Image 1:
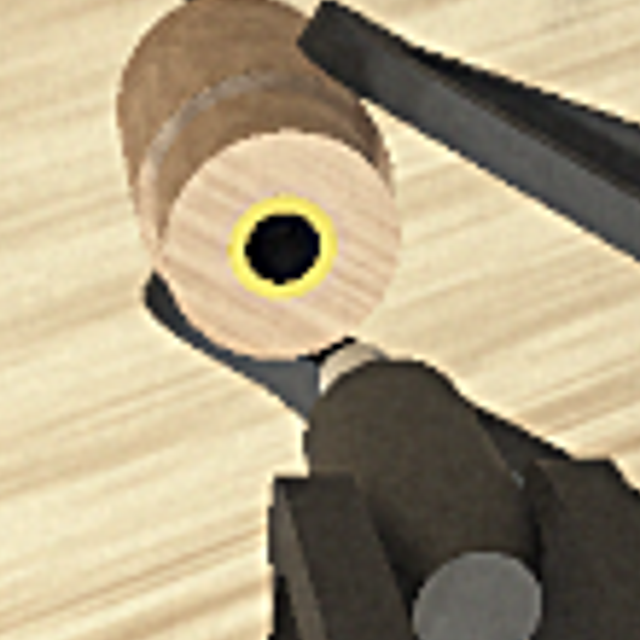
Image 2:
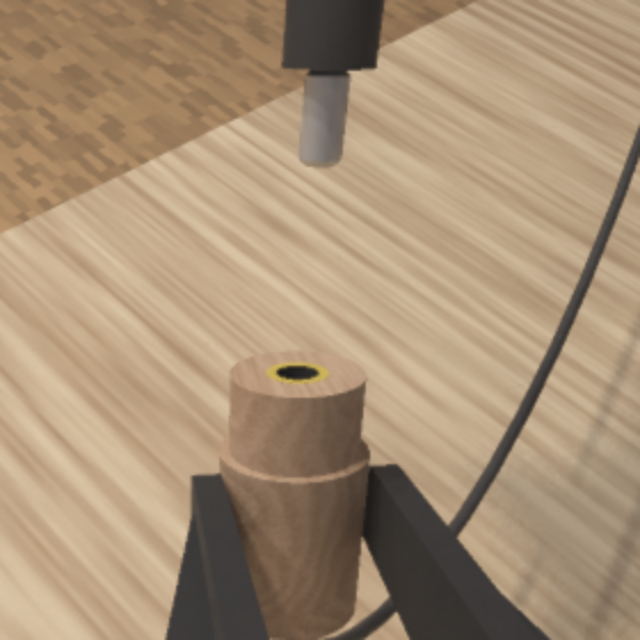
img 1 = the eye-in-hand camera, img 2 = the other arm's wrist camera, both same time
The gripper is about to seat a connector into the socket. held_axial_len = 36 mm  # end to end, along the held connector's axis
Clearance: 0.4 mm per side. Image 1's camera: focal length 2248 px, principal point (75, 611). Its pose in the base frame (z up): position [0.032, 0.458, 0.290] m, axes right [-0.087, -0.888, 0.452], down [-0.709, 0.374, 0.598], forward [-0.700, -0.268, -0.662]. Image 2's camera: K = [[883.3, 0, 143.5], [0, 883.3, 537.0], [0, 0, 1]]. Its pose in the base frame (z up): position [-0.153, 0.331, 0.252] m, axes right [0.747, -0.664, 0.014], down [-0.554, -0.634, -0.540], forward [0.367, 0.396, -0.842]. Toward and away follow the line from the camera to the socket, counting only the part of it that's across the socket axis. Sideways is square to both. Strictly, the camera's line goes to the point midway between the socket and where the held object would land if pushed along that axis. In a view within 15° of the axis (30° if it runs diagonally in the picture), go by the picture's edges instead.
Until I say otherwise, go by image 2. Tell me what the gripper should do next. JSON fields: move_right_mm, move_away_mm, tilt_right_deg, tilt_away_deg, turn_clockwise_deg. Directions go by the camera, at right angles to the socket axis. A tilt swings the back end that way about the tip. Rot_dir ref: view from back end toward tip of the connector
{"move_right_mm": -1.5, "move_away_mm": 0.9, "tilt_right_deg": -3, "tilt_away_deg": 1, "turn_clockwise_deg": 0}
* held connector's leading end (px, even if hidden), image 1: (354, 375)
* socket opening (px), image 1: (282, 247)
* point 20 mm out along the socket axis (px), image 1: (316, 340)
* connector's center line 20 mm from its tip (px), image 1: (415, 492)
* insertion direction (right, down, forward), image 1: [-0.04, -0.49, 0.87]
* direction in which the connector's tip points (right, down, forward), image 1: [-0.08, -0.46, 0.88]
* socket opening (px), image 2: (297, 372)
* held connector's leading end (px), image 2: (319, 165)
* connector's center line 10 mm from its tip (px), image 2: (327, 76)
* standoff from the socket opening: 27.9 mm
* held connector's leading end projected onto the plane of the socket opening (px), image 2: (307, 375)
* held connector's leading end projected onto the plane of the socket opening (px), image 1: (302, 241)
